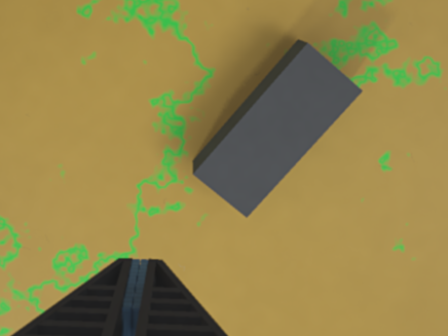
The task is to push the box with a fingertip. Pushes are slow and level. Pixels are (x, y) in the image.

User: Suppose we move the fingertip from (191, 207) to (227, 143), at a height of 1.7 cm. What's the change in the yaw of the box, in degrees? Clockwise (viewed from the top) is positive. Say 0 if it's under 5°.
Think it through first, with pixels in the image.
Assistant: In the image, it goes mostly up.
The center of mass is at (272, 127).
The push's line passes left of the center of mass.
Pushing up, left of the center of mass, turns it clockwise.
Answer: 12
